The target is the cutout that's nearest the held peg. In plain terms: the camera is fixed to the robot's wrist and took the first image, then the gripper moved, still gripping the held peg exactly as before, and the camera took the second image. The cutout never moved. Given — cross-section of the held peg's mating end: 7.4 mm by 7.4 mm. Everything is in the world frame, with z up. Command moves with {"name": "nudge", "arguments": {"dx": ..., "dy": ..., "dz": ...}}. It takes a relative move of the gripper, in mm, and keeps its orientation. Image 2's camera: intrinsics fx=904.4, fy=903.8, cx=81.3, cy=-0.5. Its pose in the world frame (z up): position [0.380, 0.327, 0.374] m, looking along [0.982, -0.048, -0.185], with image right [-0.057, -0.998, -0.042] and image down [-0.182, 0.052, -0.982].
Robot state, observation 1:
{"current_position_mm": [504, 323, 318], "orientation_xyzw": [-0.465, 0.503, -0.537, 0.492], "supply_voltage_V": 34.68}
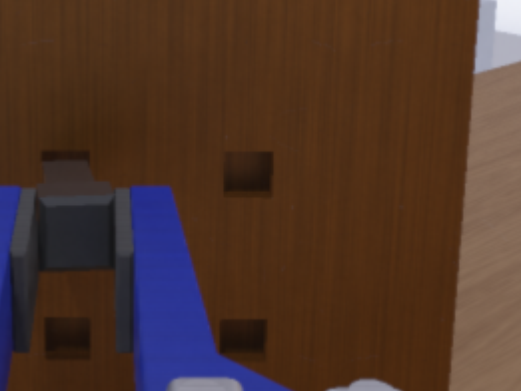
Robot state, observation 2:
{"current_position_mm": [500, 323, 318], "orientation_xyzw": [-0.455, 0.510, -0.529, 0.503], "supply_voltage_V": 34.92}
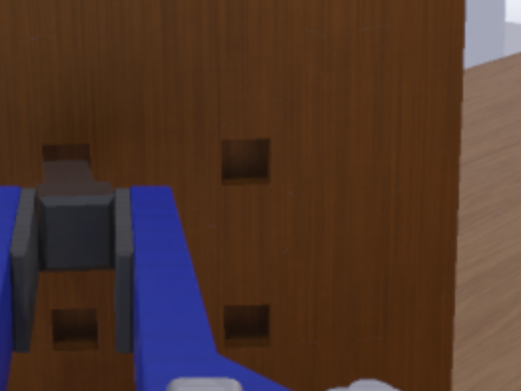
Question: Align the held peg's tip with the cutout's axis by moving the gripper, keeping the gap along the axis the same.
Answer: {"name": "nudge", "arguments": {"dx": 0, "dy": 0, "dz": 0}}
